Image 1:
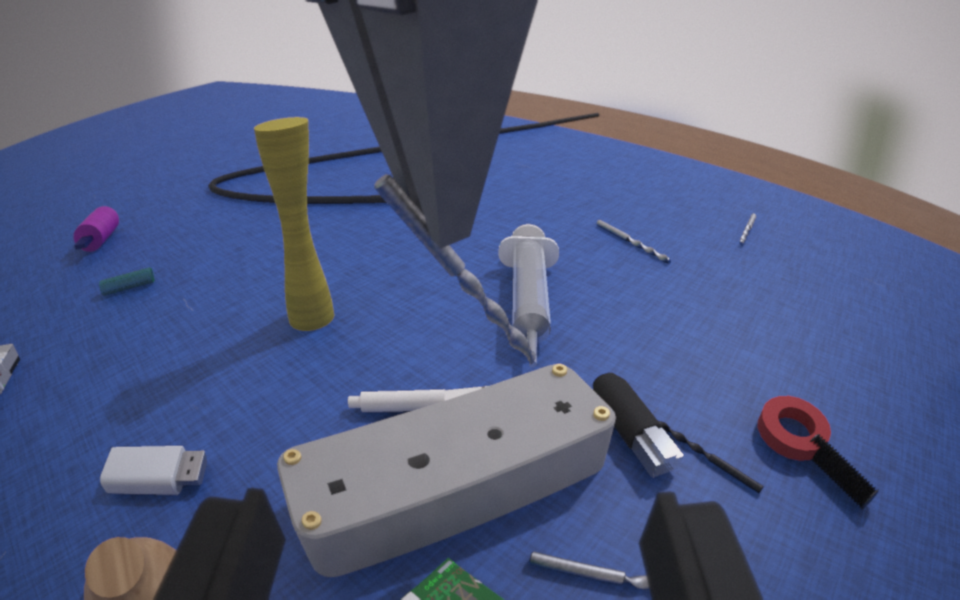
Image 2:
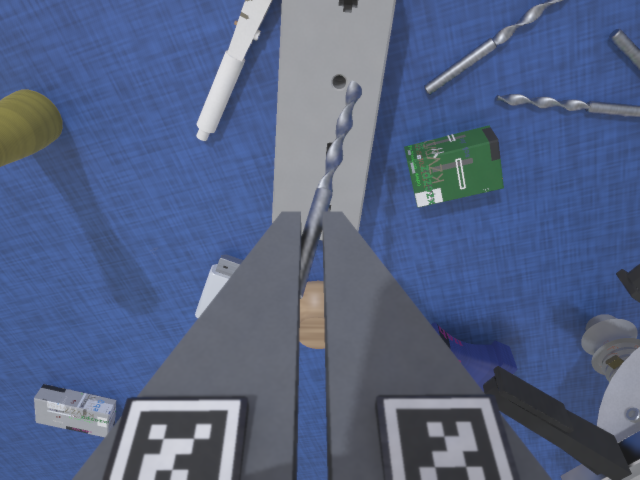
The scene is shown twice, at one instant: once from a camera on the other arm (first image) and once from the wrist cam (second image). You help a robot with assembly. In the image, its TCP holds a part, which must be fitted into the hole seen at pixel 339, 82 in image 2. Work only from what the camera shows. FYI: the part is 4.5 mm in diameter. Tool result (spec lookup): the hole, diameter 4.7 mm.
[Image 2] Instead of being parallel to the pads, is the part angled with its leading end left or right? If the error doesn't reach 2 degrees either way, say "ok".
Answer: right

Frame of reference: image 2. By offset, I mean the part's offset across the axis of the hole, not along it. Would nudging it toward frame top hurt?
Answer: Yes

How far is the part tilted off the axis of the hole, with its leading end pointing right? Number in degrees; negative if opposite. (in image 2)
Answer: 12

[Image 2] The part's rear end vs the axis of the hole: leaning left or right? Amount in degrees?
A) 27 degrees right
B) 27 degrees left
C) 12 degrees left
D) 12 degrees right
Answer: C

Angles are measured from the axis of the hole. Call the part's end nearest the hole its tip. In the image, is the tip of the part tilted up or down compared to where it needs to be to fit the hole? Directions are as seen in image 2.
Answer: up

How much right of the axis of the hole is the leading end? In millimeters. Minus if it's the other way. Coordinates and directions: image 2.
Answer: 5.5
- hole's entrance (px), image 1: [494, 433]
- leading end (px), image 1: [532, 358]
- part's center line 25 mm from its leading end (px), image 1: [481, 298]
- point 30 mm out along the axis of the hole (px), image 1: [497, 357]
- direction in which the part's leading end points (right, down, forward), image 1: [0.55, 0.64, 0.53]
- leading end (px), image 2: [356, 85]
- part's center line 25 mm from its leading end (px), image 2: [334, 158]
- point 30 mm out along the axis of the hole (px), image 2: [336, 111]
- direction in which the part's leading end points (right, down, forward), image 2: [0.26, -0.88, 0.39]
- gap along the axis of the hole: 30.2 mm
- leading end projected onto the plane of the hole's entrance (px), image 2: [356, 59]
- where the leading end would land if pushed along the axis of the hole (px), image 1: [525, 434]

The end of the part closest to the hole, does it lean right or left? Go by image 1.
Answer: It leans right.

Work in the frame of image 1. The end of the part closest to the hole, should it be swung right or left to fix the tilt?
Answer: It should be swung left.
